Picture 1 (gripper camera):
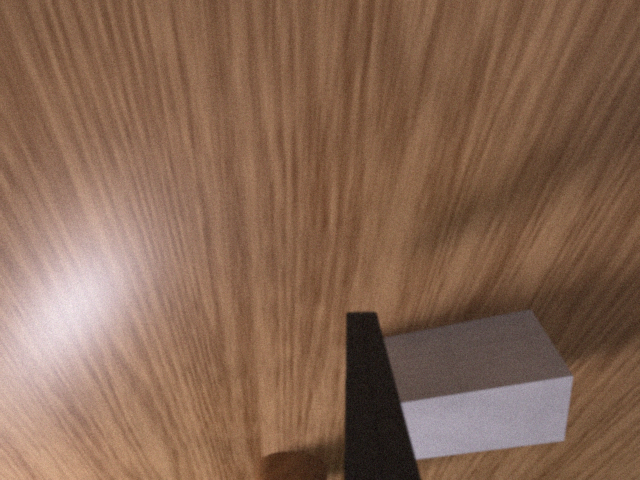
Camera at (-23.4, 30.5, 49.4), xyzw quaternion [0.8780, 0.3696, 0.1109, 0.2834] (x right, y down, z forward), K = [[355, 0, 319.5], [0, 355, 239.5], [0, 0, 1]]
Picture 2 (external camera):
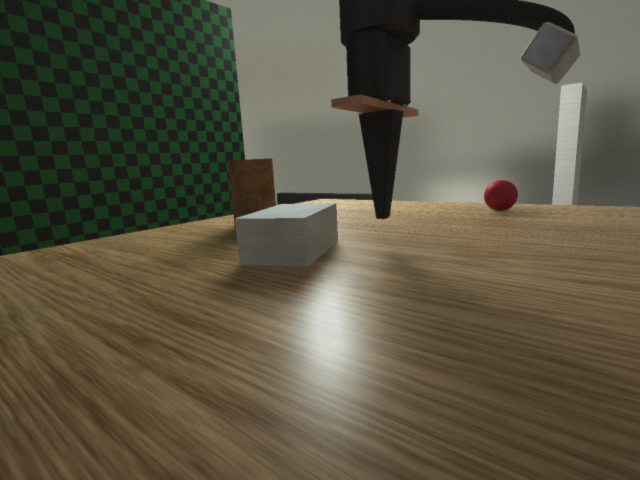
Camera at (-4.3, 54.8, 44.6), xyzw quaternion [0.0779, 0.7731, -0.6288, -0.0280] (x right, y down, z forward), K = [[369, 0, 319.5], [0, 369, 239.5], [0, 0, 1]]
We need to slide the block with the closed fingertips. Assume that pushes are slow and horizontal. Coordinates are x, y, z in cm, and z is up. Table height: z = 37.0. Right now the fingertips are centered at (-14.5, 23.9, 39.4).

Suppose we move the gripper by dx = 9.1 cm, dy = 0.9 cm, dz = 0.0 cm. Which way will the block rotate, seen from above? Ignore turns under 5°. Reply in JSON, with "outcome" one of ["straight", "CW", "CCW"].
{"outcome": "CW"}

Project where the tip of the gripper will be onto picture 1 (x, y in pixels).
(494, 398)

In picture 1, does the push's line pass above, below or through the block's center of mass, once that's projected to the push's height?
Above it

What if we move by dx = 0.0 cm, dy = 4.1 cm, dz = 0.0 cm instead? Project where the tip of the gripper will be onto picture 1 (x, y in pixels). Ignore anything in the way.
(446, 263)

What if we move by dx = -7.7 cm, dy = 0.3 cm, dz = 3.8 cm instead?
(166, 269)

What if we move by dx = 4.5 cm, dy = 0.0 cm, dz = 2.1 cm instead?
(437, 410)

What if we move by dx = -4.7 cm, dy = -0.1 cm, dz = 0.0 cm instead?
(272, 251)
